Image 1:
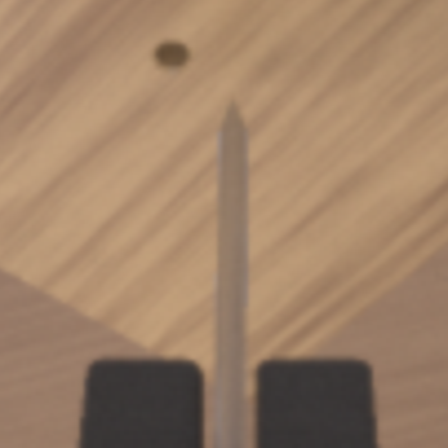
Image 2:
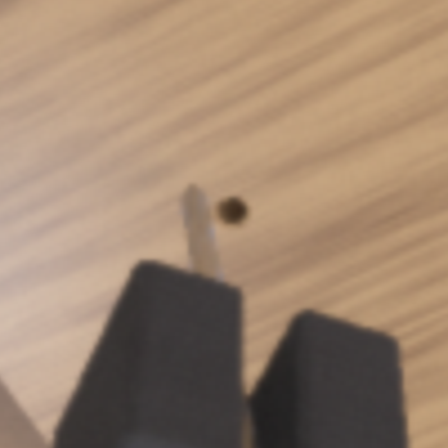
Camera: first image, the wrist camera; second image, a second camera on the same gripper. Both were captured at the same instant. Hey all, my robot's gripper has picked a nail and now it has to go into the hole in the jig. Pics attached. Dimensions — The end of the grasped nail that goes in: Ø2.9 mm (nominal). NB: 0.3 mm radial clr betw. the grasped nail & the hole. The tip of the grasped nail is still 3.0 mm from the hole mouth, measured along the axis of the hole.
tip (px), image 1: (233, 101)
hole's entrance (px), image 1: (172, 57)
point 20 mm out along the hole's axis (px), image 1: (169, 188)
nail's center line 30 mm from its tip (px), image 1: (231, 342)
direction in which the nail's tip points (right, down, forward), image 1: [0.00, -0.79, 0.61]
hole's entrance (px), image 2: (232, 213)
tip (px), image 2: (191, 185)
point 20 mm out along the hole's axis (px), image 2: (236, 316)
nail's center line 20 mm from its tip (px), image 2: (206, 266)
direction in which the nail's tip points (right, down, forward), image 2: [-0.10, -0.40, 0.91]
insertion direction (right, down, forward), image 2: [-0.03, -0.51, 0.86]
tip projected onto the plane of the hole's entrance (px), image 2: (191, 170)
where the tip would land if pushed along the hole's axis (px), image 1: (232, 82)
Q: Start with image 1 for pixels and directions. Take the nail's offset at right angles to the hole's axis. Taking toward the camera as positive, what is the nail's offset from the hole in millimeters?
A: -3.1 mm
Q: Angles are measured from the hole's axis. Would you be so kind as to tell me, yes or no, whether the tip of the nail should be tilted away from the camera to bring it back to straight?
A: Yes
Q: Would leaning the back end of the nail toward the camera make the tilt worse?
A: No
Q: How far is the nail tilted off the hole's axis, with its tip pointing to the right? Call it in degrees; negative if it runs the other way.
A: 1
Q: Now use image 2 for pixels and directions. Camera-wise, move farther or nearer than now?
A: Farther
